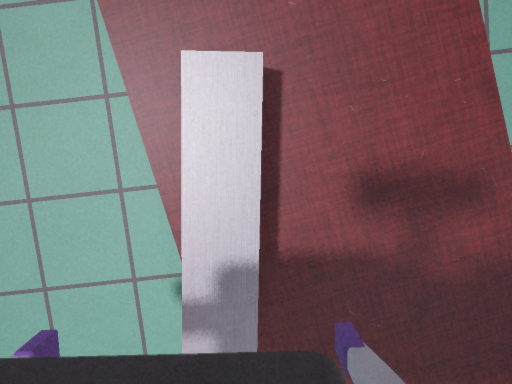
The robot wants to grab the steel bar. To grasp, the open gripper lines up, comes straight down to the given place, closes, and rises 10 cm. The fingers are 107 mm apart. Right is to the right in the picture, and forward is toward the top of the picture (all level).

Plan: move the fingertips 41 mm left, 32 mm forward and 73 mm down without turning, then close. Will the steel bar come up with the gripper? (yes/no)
no

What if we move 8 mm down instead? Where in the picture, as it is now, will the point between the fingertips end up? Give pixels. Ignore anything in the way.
[200, 329]

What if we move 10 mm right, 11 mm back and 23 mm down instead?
[226, 337]

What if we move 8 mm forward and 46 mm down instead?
[210, 279]

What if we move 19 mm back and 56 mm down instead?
[213, 321]

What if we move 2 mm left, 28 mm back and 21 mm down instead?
[201, 375]
